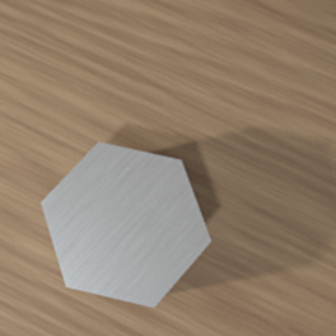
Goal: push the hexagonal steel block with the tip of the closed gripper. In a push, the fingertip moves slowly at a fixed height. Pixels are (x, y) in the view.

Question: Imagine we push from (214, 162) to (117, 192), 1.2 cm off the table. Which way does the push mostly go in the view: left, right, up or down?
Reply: left

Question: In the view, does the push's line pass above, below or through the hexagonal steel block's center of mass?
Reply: Above it

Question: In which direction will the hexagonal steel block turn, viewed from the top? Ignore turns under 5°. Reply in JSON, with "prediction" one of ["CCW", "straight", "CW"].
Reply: {"prediction": "CCW"}
